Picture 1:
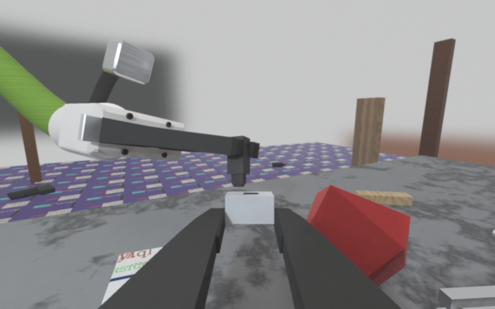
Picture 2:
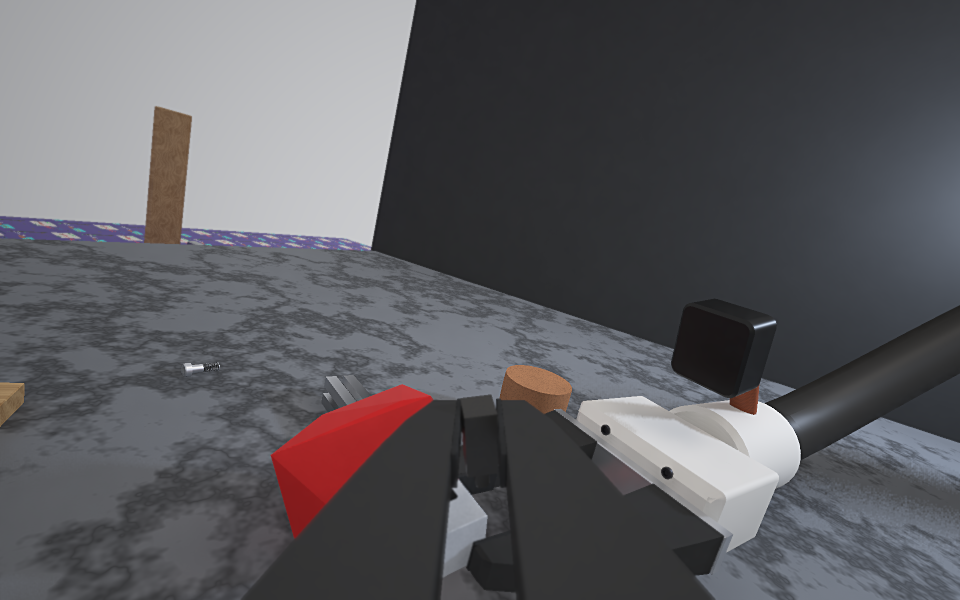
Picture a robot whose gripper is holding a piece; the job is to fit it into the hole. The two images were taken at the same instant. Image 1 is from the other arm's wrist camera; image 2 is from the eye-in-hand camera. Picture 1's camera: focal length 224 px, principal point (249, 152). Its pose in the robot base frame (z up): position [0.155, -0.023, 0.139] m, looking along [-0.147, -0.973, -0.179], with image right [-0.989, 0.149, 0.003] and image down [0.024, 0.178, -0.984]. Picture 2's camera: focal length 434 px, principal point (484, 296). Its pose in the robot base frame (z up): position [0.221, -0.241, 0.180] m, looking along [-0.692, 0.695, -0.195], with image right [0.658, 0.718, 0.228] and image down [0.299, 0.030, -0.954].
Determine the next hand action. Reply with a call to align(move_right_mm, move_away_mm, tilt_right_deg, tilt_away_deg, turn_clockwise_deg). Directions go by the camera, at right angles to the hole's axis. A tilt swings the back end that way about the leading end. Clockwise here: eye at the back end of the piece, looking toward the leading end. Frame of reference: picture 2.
align(-11.7, 0.7, 6, 4, -23)

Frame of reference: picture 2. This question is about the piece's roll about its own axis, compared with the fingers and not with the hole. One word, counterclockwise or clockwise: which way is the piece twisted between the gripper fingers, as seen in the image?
counterclockwise

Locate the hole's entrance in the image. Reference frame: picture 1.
(250, 193)

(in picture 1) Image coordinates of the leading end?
(238, 186)

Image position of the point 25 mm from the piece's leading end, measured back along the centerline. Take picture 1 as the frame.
(238, 143)

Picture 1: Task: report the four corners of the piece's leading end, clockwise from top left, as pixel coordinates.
(233, 186), (235, 186), (243, 186), (241, 187)

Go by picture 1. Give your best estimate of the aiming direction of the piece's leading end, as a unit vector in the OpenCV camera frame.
[0.00, 0.99, -0.13]

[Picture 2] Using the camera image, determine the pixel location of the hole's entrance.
(443, 491)

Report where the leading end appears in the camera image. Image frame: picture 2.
(481, 481)

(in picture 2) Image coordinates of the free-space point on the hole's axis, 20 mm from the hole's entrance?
(446, 438)

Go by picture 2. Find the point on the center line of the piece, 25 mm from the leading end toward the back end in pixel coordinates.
(478, 415)

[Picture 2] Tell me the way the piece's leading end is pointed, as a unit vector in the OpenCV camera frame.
[0.03, 0.93, 0.36]

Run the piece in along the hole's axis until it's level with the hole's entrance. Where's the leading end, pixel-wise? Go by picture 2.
(479, 495)

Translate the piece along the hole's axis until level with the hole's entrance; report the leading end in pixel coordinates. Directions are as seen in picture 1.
(238, 196)

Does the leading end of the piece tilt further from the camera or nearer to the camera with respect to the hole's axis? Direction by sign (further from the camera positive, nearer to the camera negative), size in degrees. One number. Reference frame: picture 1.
-7

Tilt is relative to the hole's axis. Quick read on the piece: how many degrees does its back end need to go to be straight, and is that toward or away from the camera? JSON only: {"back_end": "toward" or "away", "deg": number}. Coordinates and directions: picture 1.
{"back_end": "toward", "deg": 7}
